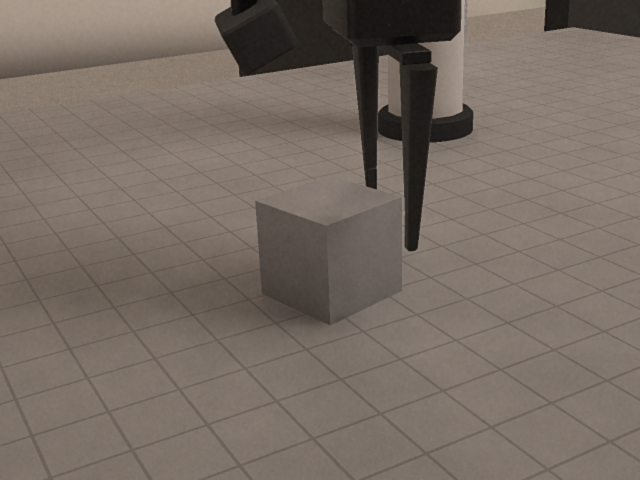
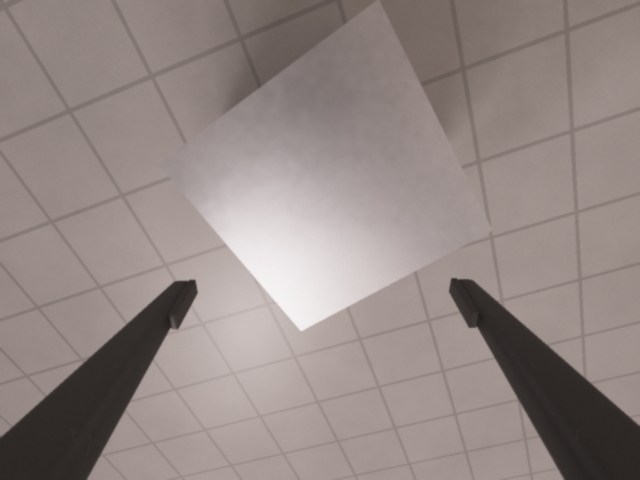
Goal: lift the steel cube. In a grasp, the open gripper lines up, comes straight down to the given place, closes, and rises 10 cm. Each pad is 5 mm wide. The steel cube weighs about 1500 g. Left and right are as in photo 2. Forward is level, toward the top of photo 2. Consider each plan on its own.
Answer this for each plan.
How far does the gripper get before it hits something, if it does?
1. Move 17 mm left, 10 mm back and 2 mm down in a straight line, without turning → All the way
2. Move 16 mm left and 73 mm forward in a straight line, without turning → About 21 mm
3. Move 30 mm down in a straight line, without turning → All the way
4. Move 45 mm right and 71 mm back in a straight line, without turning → All the way
